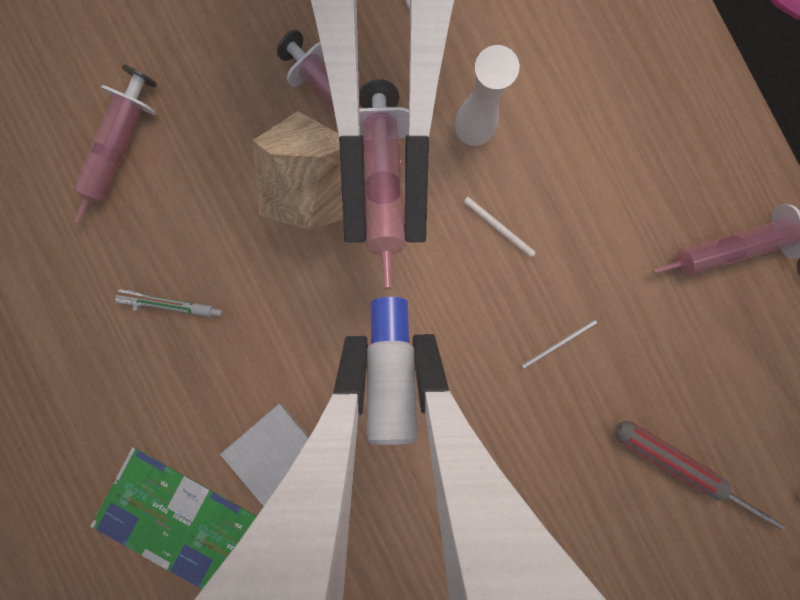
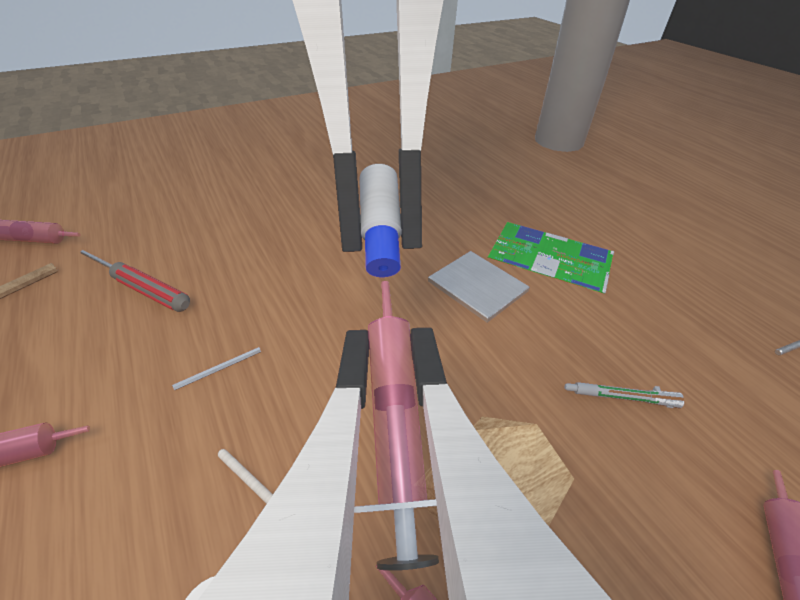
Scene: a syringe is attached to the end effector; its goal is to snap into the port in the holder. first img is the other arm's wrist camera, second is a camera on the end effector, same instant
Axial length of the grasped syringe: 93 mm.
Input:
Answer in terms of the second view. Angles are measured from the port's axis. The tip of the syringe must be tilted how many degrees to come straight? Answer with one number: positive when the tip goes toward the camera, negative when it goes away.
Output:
-4°

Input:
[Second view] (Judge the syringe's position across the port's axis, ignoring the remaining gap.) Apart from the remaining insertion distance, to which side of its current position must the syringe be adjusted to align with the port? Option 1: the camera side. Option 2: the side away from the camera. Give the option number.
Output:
1

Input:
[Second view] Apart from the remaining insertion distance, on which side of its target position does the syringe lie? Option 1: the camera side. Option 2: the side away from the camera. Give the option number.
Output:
2

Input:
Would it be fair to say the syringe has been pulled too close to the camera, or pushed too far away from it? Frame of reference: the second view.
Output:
pushed
